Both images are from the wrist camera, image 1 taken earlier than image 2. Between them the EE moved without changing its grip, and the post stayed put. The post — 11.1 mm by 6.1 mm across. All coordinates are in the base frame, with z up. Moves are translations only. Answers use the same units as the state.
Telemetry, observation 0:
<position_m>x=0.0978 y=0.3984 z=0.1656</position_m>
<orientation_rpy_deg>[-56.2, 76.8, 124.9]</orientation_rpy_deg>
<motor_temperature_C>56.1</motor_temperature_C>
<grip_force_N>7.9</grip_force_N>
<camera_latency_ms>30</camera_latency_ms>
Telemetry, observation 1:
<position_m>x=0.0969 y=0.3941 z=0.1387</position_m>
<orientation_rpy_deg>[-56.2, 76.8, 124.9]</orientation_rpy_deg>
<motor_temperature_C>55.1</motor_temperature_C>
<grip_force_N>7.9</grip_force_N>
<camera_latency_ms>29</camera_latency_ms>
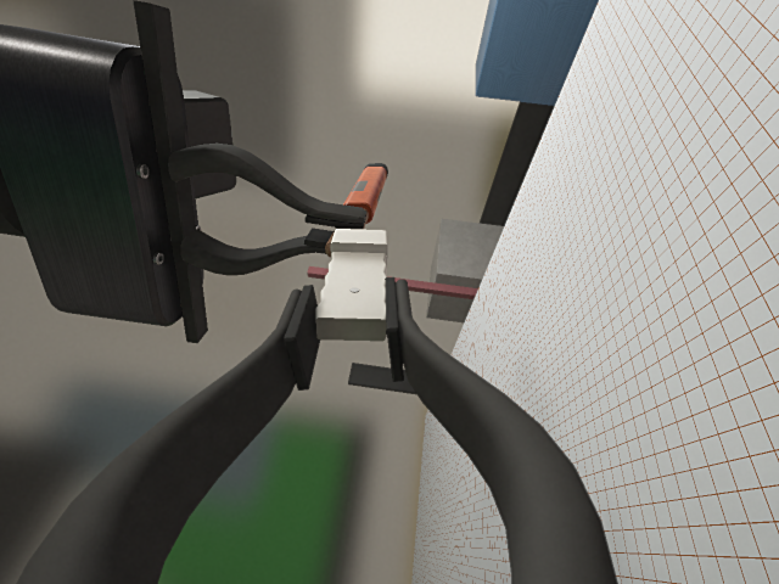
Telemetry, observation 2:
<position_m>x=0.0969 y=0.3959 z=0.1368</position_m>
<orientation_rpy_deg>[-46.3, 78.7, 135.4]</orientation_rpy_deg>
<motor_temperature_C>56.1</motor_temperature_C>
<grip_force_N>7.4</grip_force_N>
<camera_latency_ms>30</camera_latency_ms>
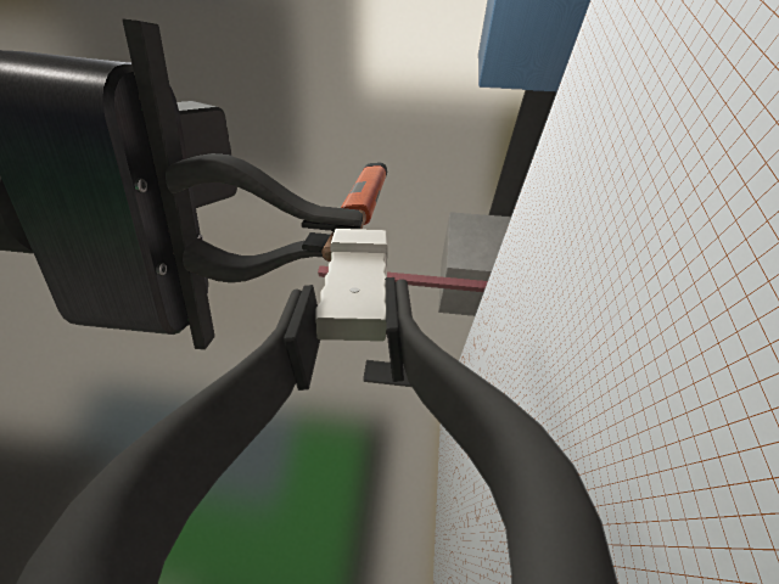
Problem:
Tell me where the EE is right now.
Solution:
x=0.0969 y=0.3959 z=0.1368
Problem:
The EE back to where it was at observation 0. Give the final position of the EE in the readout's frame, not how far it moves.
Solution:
x=0.0978 y=0.3984 z=0.1656
